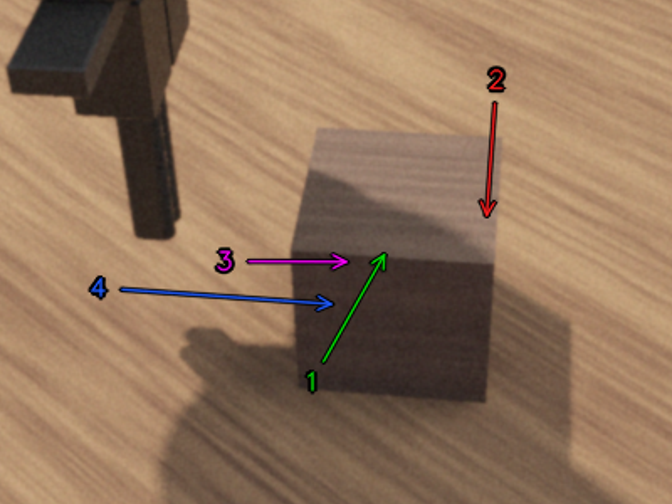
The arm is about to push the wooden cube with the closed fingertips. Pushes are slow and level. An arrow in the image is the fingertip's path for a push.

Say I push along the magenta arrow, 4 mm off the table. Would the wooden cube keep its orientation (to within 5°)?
No
